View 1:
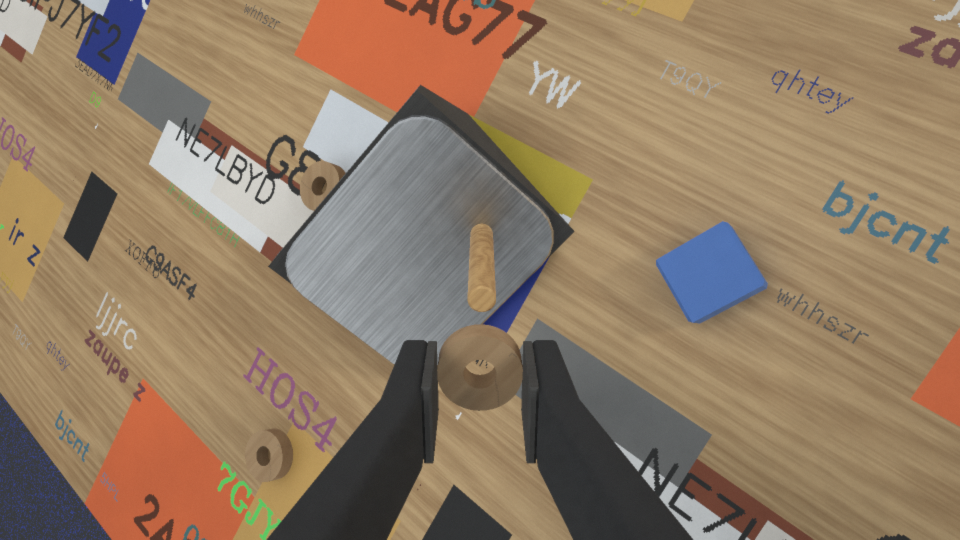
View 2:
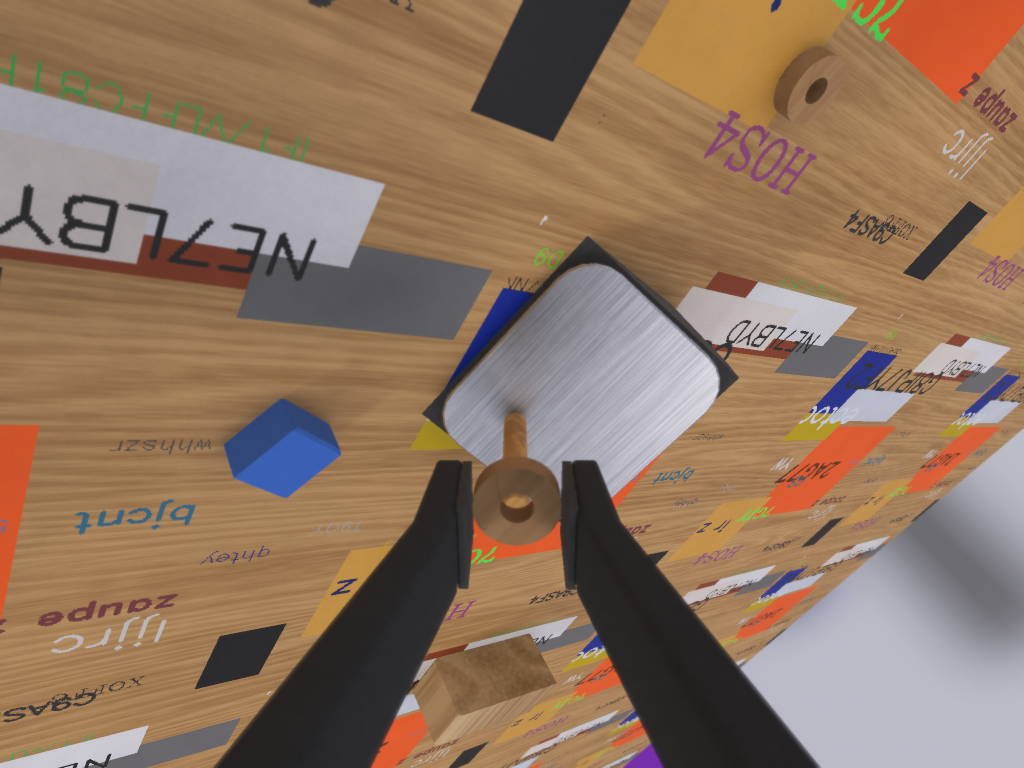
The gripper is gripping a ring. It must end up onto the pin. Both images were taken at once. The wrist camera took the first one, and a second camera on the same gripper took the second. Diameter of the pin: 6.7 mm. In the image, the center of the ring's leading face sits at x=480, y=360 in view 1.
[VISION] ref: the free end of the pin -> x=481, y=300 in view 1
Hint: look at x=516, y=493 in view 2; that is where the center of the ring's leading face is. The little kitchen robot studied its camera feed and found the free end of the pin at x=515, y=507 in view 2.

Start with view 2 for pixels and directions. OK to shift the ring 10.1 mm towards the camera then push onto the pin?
No. That move goes the wrong way. Move the ring 10.1 mm away from the camera. Then slide it straight on.
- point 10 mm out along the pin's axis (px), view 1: x=481, y=319
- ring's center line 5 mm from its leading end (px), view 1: x=479, y=372
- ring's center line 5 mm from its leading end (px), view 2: x=517, y=506
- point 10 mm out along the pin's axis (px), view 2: x=515, y=532
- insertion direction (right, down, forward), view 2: [0.00, -0.38, 0.92]
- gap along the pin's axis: 10.5 mm
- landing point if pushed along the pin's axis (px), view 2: x=516, y=469
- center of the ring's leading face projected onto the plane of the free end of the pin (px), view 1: x=480, y=338
